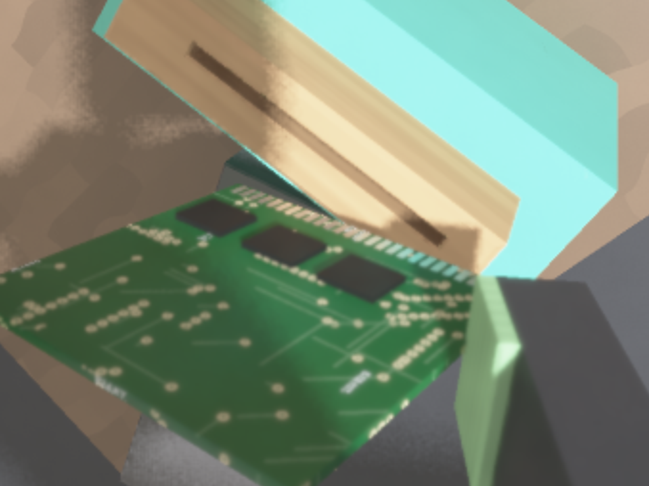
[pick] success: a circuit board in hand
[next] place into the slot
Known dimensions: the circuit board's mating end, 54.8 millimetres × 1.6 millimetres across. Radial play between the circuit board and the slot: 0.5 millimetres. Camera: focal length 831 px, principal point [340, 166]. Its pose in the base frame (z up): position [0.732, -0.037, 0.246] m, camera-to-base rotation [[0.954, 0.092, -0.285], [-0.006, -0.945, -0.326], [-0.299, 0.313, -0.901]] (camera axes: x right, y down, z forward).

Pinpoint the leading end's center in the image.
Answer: [366, 235]
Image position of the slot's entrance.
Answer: [315, 145]
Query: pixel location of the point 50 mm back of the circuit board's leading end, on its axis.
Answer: [124, 369]
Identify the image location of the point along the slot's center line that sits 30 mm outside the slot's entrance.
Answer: [246, 206]
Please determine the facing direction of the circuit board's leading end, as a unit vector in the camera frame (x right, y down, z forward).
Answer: [0.58, -0.24, 0.78]
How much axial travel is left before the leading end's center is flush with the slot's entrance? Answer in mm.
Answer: 12.4 mm
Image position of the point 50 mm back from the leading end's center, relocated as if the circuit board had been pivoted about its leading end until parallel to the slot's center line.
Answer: [239, 417]
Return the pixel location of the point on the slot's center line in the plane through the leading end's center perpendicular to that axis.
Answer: [289, 168]
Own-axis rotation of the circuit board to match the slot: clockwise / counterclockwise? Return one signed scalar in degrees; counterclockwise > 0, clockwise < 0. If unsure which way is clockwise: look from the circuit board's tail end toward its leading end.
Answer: -29
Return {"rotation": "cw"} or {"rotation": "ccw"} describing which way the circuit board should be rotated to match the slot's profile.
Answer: {"rotation": "cw"}
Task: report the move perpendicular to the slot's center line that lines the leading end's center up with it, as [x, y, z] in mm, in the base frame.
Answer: [-12.9, 10.3, 0.0]
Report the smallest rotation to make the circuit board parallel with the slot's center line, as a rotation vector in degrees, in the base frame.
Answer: [2, 18, 0]
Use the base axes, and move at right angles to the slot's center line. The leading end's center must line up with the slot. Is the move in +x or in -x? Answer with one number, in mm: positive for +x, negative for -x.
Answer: -12.9
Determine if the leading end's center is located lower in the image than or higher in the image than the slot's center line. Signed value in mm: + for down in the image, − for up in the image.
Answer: 10.2
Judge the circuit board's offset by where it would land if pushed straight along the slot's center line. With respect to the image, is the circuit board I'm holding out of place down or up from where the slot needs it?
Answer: down
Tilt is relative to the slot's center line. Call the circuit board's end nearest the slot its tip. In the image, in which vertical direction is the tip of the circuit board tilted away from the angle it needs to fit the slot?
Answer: Down
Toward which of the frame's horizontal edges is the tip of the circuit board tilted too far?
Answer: Toward the bottom edge
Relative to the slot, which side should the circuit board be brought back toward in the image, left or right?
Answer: Left
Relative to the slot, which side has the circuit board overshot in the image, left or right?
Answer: Right
